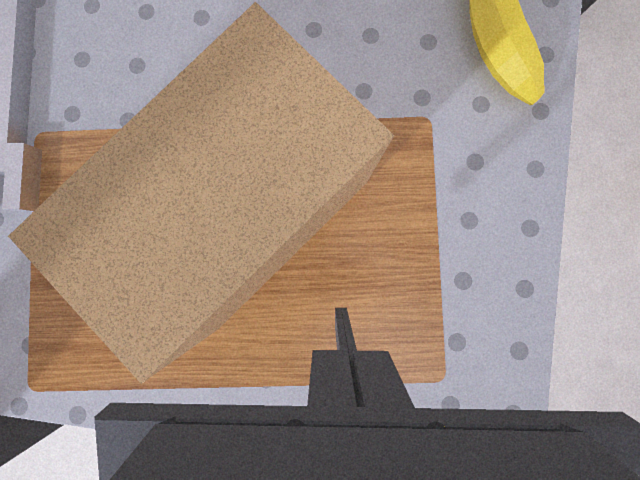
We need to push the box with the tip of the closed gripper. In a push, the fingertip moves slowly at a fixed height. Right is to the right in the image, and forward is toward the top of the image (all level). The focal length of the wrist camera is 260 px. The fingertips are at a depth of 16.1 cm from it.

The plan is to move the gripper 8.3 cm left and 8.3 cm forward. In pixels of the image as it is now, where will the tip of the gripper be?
[210, 184]

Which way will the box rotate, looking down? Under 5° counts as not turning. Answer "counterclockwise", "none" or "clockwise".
none

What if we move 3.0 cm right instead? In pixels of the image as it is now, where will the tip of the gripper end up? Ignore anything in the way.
[388, 316]

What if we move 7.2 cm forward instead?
[340, 201]

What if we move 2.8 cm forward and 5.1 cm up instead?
[347, 279]

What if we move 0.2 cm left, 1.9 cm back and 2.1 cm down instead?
[335, 337]
